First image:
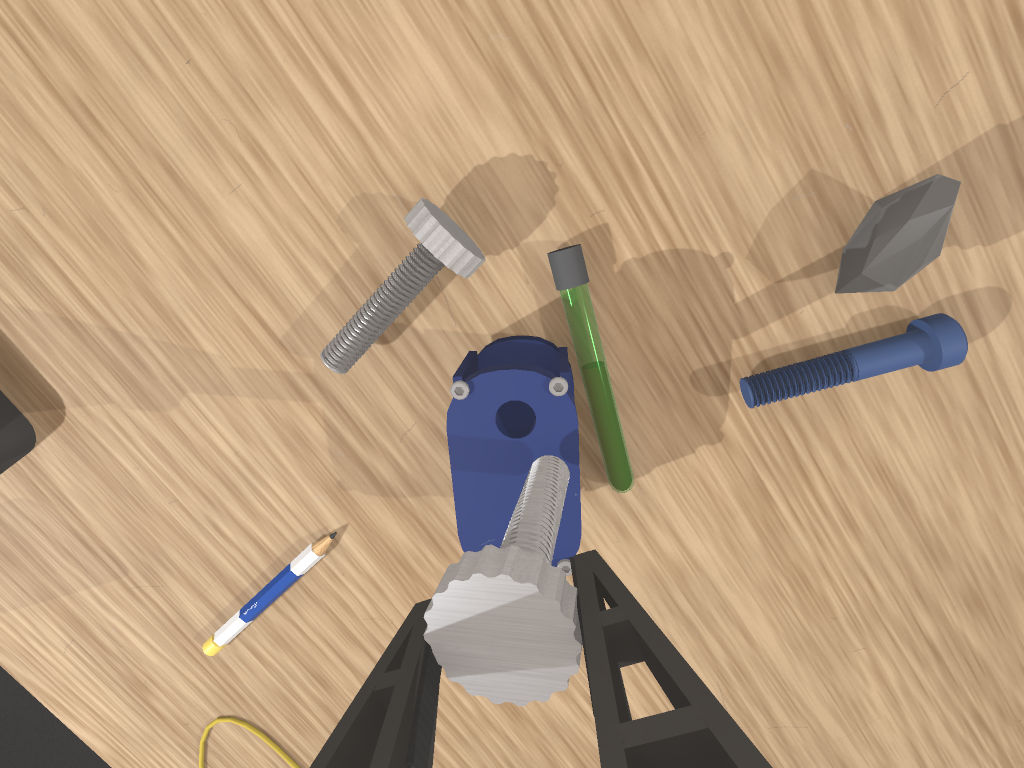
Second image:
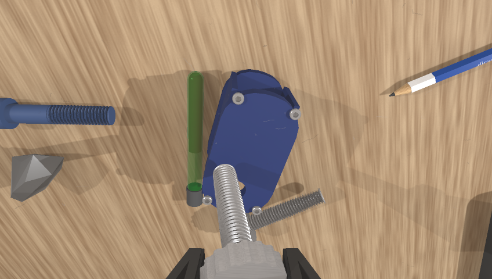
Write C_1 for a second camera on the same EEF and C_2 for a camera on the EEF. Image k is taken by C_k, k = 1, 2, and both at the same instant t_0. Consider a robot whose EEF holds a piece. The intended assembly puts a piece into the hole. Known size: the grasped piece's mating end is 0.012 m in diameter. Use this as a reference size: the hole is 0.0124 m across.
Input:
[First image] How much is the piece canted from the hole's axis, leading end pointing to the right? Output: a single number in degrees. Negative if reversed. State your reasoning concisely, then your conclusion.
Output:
Leading end at x=549, y=472
50 mm back along its center line: x=517, y=582
If it were straight, that would be at x=547, y=585
The difference has a component of 30.2 px to the left
At about 4.89 px/mm, that's 30.2 / 4.89 = 6.2 mm
Its tail end leans asin(6.2 / 50) = 7° that way, so its leading end points to the right
=> 7
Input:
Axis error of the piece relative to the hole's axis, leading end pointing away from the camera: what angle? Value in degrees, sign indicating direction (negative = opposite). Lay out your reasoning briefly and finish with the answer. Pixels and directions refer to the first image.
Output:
Leading end at x=549, y=472
50 mm back along its center line: x=517, y=582
If it were straight, that would be at x=547, y=585
The difference has a component of 2.8 px further from the camera
At about 4.09 px/mm, that's 2.8 / 4.09 = 0.7 mm
Its tail end leans asin(0.7 / 50) = 1° that way, so its leading end points nearer to the camera
=> -1
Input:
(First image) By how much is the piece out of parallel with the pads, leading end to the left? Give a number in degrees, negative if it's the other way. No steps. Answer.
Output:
-10
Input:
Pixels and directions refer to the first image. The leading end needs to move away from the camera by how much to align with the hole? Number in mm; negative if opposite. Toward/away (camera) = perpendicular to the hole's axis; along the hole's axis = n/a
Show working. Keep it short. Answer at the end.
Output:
The first image: leading end at x=549, y=472, hole at x=515, y=419
The second image: leading end at x=224, y=173, hole at x=234, y=190
Let g be the gap along the axis, d the offset away from the first image's camera, and s the offset to the right in the first image
s ≈ 11.7 mm
In the first image it looks 13.3 mm out along the axis: 0.37 g + 0.92 d - 0.09 s = 13.3
In the second image it looks -8.7 mm out along the axis: 0.59 g - 0.73 d - 0.35 s = -8.7
Solving: g = 7.7 mm, d = 12.5 mm
=> -12.5
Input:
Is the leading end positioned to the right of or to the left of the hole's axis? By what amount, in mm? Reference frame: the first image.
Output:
Right, 11.7 mm
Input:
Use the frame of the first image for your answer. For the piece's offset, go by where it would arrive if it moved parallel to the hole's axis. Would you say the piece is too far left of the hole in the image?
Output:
No
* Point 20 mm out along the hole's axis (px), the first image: x=510, y=447
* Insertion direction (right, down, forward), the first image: [0.08, -0.30, 0.95]
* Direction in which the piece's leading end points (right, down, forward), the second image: [-0.17, -0.48, 0.86]
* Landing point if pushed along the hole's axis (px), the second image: x=224, y=165
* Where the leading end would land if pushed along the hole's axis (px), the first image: x=550, y=461
